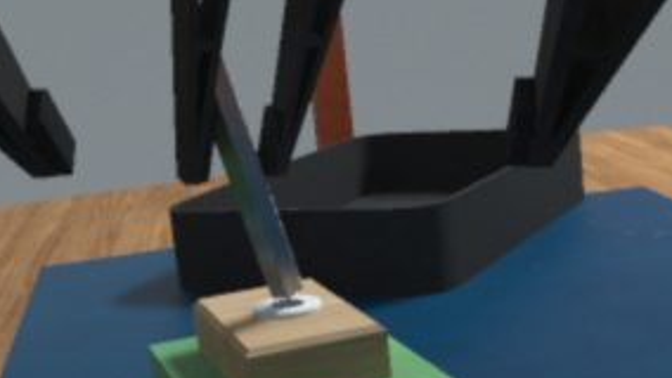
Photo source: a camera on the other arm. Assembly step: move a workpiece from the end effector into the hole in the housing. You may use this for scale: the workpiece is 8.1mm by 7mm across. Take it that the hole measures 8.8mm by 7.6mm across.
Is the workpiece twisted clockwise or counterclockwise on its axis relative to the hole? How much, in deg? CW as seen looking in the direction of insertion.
Can't tell exactly from this view: probably between 6 degrees counterclockwise and 36 degrees counterclockwise. I'd look again from closer, or from another side.
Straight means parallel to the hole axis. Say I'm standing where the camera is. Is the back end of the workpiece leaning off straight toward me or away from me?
Toward
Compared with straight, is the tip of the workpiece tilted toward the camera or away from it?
The tip is tilted 19° away from the camera.
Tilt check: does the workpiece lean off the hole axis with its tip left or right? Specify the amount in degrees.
11 degrees right
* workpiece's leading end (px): (287,290)
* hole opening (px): (286,303)
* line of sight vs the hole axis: 76 degrees
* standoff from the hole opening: 2.9 mm
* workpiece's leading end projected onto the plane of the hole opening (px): (288,303)
